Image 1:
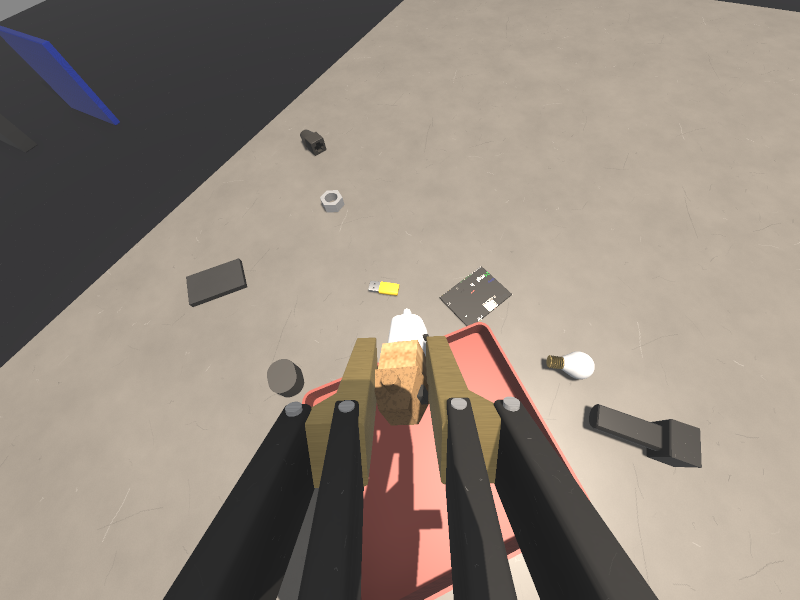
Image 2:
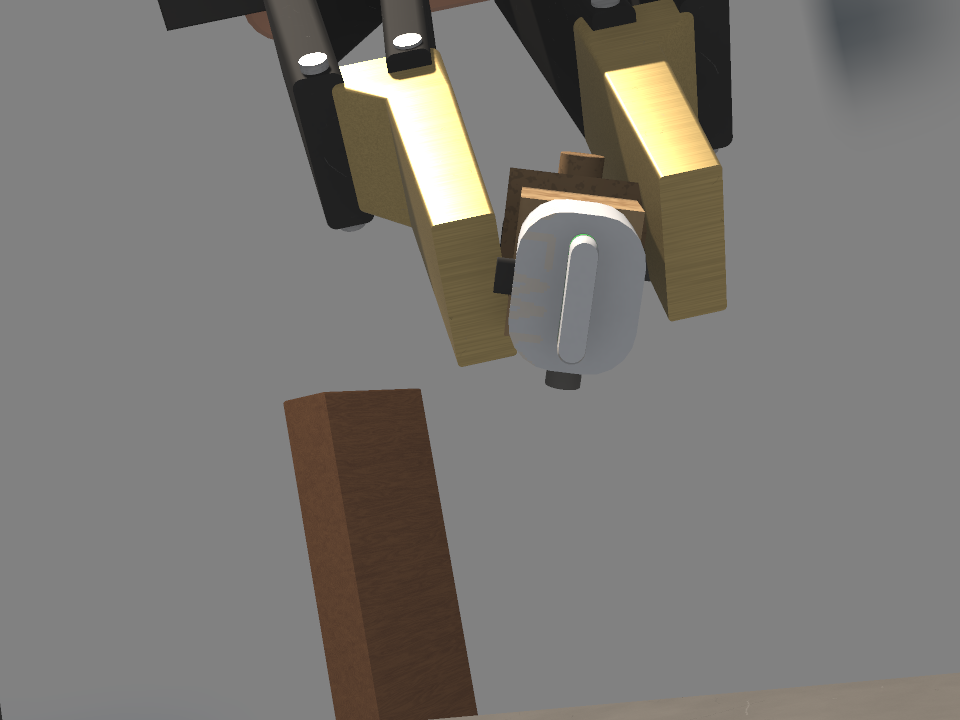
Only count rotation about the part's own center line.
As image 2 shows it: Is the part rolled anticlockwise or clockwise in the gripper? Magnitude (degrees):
clockwise, 18.1 degrees
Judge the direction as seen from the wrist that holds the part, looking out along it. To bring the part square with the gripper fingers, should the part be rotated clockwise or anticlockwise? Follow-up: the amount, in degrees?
clockwise, 18.1 degrees
